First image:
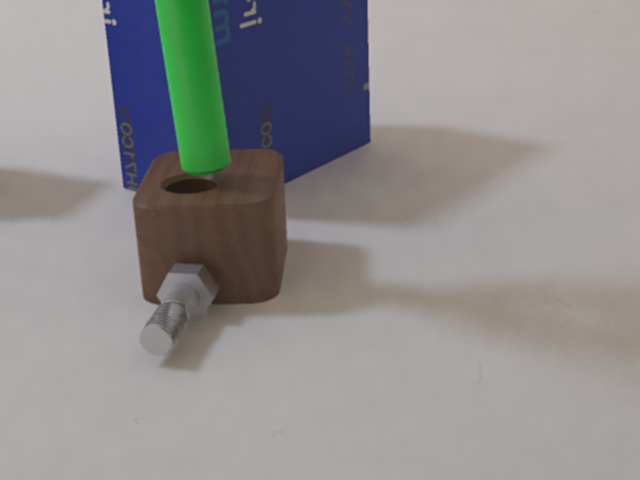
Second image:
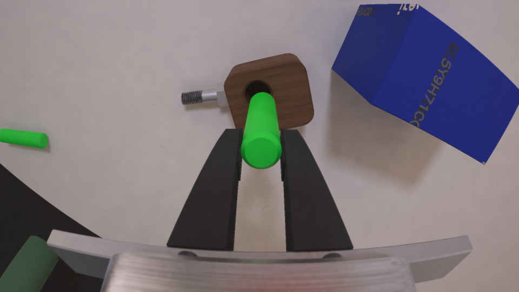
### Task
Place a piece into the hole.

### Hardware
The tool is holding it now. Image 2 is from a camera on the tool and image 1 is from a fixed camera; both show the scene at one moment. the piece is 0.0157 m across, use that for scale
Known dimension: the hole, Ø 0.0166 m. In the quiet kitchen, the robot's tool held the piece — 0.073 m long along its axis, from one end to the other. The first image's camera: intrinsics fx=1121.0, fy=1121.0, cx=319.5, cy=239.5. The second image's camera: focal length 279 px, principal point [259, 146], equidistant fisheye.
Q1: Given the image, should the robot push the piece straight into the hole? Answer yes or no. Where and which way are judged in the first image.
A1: No. Swing the piece's back end 4° right, pivoting on its tip. Shift the piece 5.5 mm left and 1.0 mm towards the camera. Then slide it straight in.
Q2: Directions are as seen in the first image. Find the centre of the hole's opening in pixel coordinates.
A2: [190, 183]
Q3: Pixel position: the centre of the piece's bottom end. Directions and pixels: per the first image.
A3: [207, 168]
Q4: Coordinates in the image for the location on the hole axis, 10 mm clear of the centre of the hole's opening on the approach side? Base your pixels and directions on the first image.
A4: [188, 153]
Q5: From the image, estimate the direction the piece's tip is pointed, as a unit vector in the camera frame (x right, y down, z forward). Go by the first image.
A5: [0.10, 0.92, 0.38]
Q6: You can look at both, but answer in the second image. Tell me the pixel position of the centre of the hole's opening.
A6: [257, 94]
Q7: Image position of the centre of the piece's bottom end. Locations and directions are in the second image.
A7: [262, 103]
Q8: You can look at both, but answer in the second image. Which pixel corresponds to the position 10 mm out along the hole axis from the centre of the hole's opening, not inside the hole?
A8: [257, 99]
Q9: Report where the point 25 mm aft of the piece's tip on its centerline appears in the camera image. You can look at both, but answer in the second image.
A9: [262, 115]
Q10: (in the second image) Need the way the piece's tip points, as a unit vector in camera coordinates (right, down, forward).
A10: [0.02, -0.39, 0.92]
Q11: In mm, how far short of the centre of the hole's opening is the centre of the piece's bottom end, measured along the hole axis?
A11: 4.0 mm
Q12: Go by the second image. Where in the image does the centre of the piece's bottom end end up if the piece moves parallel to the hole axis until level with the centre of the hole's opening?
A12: [262, 101]
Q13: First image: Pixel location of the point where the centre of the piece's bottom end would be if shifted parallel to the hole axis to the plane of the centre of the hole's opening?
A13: [208, 180]
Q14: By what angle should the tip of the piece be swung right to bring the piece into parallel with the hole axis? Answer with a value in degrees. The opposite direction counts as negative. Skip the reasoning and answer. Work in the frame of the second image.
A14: 0
